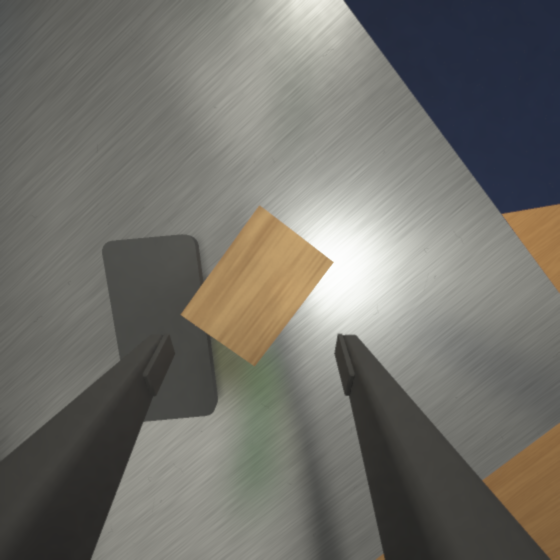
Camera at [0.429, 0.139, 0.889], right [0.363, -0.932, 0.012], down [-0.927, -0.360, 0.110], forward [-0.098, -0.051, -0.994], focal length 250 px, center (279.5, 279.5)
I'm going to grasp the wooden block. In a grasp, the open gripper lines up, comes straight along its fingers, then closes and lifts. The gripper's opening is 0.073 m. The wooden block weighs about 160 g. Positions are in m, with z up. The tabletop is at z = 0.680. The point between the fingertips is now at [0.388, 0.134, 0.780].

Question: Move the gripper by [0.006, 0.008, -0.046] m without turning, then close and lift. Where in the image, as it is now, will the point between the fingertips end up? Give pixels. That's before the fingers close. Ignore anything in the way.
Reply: [252, 302]

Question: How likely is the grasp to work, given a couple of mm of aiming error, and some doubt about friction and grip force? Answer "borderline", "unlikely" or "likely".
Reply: borderline

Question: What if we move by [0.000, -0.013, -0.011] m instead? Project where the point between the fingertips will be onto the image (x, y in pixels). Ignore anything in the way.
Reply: [280, 344]

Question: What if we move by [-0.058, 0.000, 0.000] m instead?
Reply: [210, 454]

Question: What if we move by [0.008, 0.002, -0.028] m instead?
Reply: [260, 310]

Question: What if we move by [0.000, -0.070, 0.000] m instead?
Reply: [396, 396]

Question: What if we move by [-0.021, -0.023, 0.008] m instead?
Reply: [286, 412]

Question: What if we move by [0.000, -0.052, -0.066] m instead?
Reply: [329, 335]

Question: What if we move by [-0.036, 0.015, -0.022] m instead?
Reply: [209, 378]

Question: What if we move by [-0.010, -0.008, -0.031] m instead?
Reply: [265, 344]
